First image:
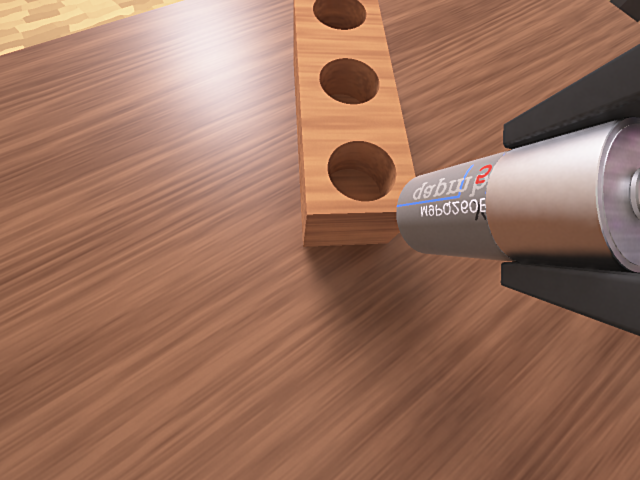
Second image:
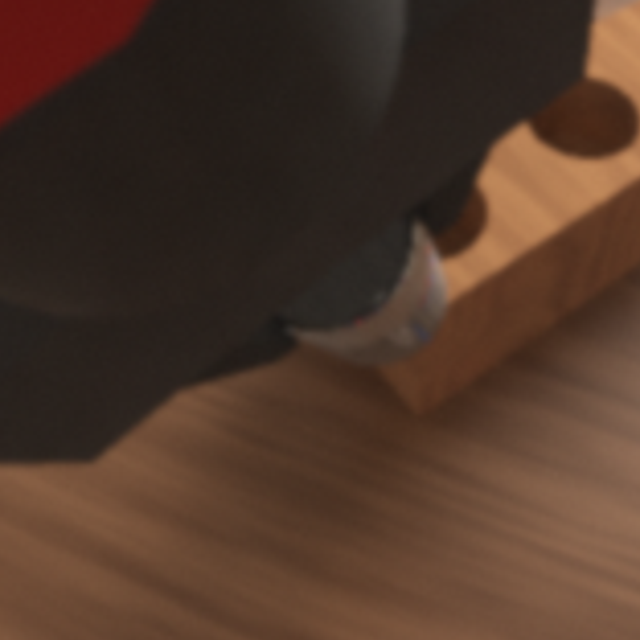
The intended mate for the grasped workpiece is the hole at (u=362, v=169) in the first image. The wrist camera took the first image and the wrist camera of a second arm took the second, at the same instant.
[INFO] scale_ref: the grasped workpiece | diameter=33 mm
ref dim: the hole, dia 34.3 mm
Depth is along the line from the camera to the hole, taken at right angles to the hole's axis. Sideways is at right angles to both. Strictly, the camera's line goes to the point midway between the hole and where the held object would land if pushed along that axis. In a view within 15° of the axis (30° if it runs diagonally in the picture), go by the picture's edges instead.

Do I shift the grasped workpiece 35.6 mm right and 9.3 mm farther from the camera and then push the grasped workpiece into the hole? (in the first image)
Not yet. That move goes the wrong way. Swing the grasped workpiece's top 24 degrees left and 5 degrees farther from the camera, pivoting on its tip. Shift the grasped workpiece 35.6 mm left and 9.3 mm farther from the camera. Then guide it straight in.
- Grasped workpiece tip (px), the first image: (428, 214)
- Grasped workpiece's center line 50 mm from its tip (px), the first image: (577, 200)
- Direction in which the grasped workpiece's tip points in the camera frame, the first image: [-0.36, 0.01, 0.93]
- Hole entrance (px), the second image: (423, 210)
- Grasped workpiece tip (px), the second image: (376, 295)
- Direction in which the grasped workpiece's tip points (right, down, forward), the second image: [0.09, 0.11, 0.99]
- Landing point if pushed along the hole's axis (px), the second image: (379, 325)
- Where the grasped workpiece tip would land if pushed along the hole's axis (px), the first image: (415, 225)
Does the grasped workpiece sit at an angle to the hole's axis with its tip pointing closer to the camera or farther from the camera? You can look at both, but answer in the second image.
Farther
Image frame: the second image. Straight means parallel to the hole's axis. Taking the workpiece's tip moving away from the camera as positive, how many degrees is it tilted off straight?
24°
